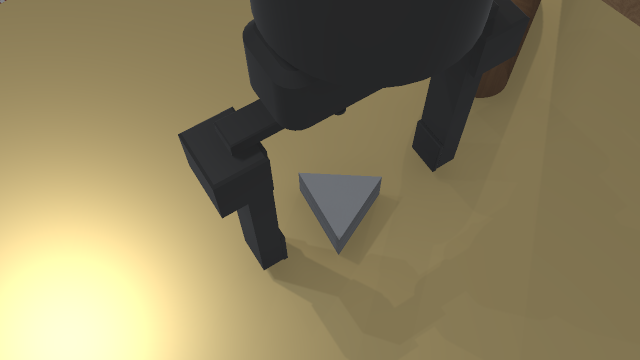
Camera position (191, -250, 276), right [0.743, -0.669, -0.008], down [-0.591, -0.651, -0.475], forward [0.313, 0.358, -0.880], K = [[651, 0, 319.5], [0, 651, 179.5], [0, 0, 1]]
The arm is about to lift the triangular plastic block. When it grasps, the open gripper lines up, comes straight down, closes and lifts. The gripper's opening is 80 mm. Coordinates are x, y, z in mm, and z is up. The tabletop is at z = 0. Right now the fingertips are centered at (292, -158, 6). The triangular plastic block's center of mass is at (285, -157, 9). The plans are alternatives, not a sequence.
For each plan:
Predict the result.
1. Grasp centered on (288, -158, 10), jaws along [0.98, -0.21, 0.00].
It's held firmly, and lifts cleanly.
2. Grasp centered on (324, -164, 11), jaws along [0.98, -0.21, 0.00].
A finger hits the triangular plastic block on the way in.
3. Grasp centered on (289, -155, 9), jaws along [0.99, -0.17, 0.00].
It's held firmly, and lifts cleanly.
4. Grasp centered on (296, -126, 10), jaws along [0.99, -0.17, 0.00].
The fingers miss it, and close on air.
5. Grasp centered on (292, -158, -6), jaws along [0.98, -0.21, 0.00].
A finger hits the table on the way in.
